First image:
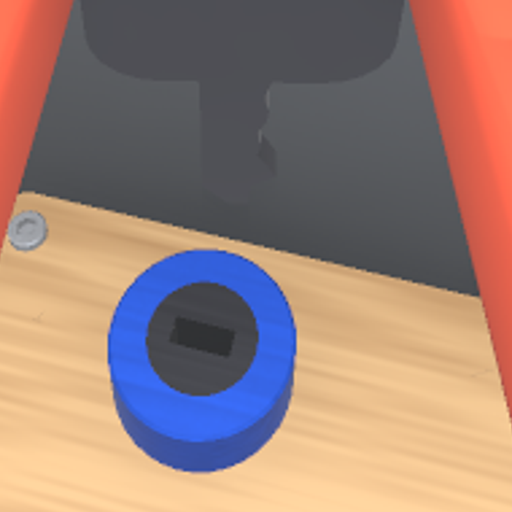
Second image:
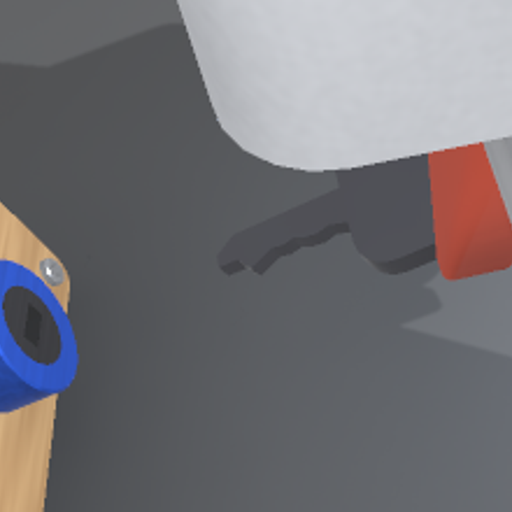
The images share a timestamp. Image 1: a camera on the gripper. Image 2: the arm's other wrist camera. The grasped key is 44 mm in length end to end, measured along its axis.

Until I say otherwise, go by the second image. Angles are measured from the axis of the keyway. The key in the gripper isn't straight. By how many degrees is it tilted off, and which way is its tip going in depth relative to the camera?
2.0°, tip away from the camera
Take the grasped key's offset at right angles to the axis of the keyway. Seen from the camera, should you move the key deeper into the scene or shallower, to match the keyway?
Deeper
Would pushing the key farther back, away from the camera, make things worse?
No
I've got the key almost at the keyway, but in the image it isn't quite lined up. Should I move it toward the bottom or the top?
top
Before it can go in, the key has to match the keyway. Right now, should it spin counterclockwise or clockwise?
clockwise
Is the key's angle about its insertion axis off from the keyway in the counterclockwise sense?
Yes.
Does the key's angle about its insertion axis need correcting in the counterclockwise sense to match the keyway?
No.
